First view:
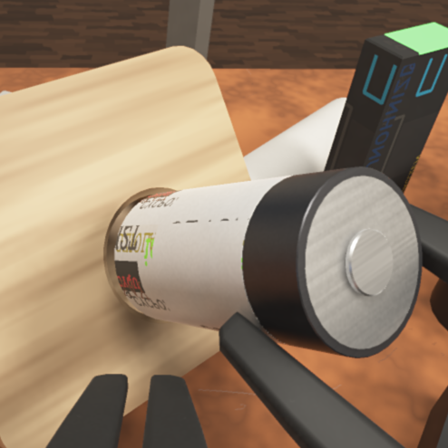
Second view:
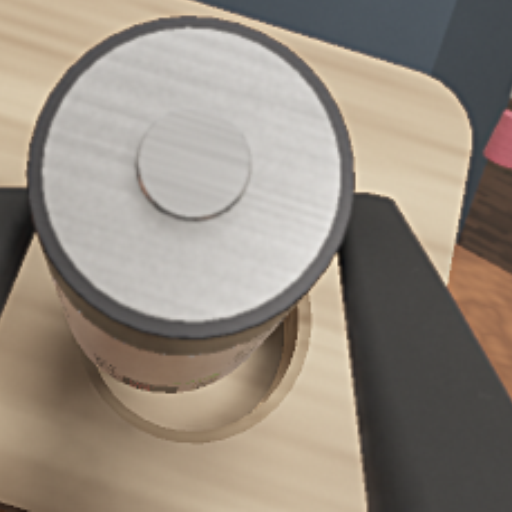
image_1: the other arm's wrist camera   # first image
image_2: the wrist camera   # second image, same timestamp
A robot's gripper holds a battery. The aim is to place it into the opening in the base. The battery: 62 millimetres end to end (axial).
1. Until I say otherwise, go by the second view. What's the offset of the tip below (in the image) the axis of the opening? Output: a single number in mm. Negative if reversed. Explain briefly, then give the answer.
Tip at [170, 276], opening at [195, 313]
Gap along the axis ≈ 11.8 mm
Pushed straight in, it lands at [165, 291]
Its miss has a component of 20.8 px toward the top of the picture
Scale that way ≈ 6.43 px/mm
Offset = 20.8 / 6.43 = 3.2 mm
Answer: -3.2

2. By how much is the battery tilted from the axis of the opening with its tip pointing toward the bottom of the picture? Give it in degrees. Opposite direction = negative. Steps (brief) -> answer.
Tip at [170, 276]
50 mm back along its center line: [187, 193]
If it were straight, that would be at [202, 179]
The difference has a component of 13.5 px toward the bottom of the picture
At about 8.95 px/mm, that's 13.5 / 8.95 = 1.5 mm
Its rear end leans asin(1.5 / 50) = 2° that way, so its tip points toward the top of the picture
Answer: -2

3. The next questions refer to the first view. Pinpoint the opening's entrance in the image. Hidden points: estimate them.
[164, 255]

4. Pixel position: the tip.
[170, 256]

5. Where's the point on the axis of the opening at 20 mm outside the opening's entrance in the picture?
[207, 252]

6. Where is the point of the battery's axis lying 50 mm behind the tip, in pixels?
[317, 260]

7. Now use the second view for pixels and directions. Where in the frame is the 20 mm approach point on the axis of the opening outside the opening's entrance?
[207, 288]

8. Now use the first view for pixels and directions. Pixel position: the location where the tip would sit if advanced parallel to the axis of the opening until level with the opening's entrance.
[146, 257]
